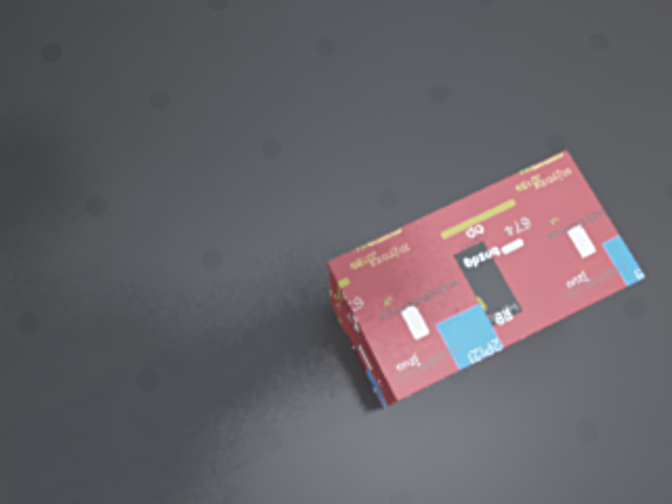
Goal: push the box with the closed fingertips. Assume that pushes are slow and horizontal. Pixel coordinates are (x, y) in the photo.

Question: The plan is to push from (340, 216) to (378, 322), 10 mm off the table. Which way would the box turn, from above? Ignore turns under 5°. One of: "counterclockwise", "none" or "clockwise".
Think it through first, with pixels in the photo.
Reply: In the photo, it goes mostly down.
The center of mass is at (465, 293). Projected to the push's height, it's at (455, 304).
The push's line passes left of the center of mass.
Pushing down, left of the center of mass, turns it counterclockwise.
Answer: counterclockwise
